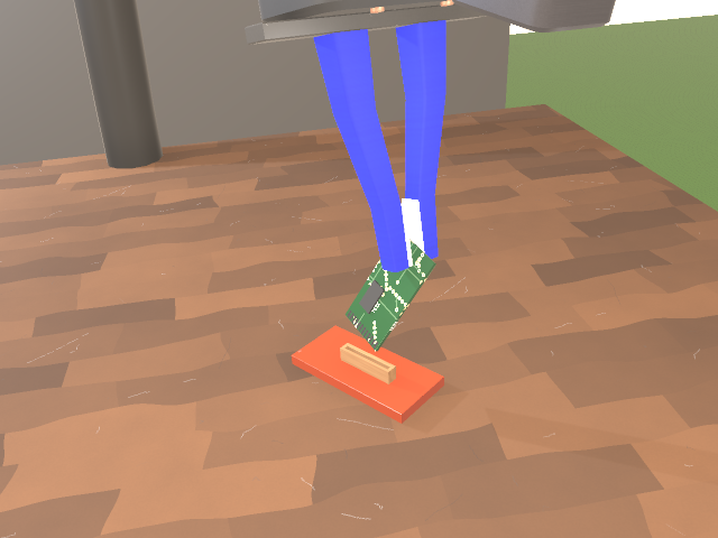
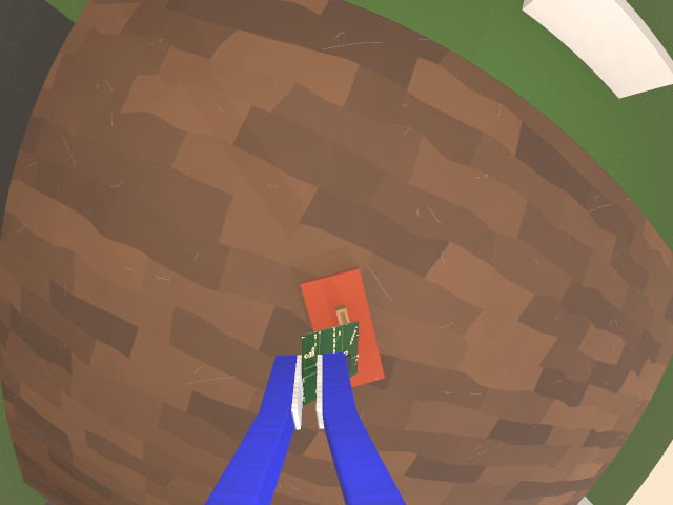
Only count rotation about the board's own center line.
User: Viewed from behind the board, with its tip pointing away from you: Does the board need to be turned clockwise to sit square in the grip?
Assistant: No
